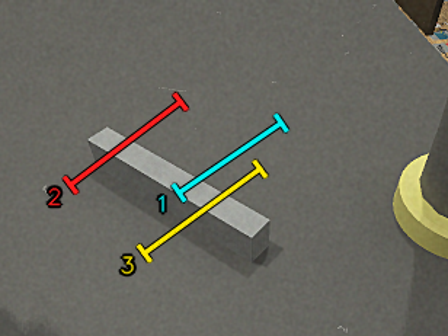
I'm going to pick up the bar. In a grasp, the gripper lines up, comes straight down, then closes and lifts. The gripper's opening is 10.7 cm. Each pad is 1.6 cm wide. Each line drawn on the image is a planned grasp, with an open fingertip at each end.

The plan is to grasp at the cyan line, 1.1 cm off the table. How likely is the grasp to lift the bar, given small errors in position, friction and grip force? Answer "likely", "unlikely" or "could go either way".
unlikely
